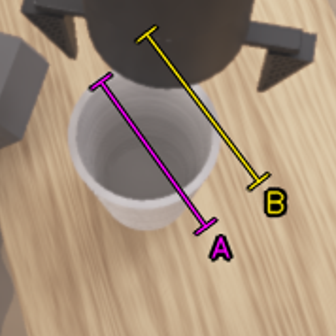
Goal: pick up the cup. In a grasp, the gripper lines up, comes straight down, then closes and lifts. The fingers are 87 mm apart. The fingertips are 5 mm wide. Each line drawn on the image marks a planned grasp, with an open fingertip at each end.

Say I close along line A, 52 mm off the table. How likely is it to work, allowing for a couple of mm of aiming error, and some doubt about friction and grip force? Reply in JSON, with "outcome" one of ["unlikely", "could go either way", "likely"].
{"outcome": "likely"}
